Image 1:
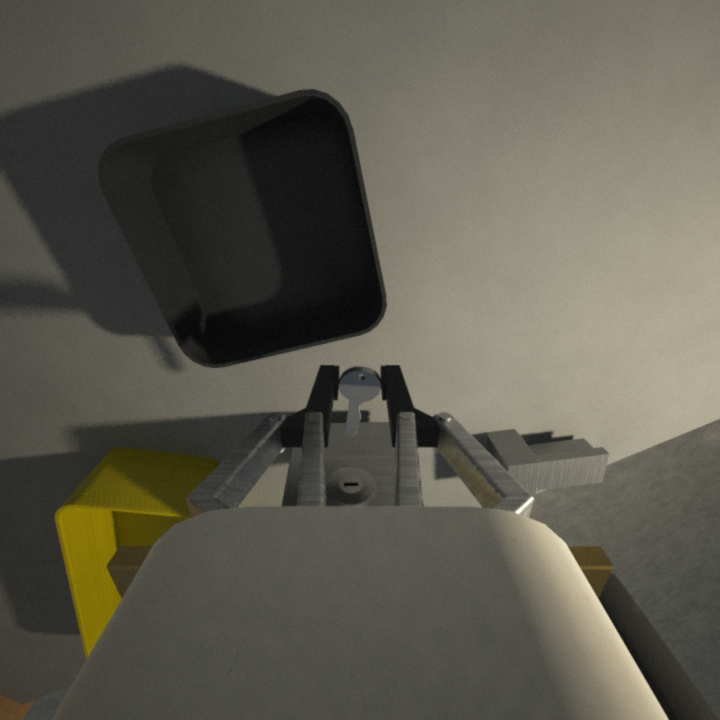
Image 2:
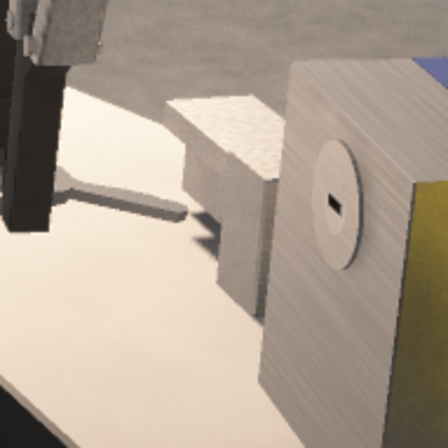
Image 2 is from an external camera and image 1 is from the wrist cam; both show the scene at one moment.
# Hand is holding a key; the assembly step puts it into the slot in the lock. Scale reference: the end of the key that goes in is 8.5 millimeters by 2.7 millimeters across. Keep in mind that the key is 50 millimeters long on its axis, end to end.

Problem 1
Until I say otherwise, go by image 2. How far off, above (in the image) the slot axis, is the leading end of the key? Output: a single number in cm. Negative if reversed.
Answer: -0.09
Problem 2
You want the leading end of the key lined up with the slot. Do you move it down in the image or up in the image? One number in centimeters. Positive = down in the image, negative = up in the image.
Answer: -0.09
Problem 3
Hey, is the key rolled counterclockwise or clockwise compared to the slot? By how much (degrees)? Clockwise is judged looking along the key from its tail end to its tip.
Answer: Clockwise, 3°
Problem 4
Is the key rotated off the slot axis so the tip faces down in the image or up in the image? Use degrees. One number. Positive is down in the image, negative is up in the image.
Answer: 14
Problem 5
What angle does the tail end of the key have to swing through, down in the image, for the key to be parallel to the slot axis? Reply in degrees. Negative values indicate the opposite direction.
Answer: 14
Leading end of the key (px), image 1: (351, 434)
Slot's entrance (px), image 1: (351, 484)
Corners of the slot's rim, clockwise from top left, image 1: (344, 482), (358, 482), (358, 485), (344, 486)
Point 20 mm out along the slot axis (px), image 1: (351, 459)
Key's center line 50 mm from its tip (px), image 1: (362, 368)
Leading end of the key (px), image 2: (186, 213)
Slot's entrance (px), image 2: (335, 204)
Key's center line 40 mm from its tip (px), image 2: (25, 176)
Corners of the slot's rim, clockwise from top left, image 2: (329, 192), (342, 205), (340, 217), (328, 203)
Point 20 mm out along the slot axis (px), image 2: (256, 207)
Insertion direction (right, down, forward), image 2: [0.96, -0.01, 0.27]
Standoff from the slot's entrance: 3.71 cm
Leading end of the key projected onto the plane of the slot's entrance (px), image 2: (334, 208)
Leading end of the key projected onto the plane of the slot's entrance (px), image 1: (351, 483)
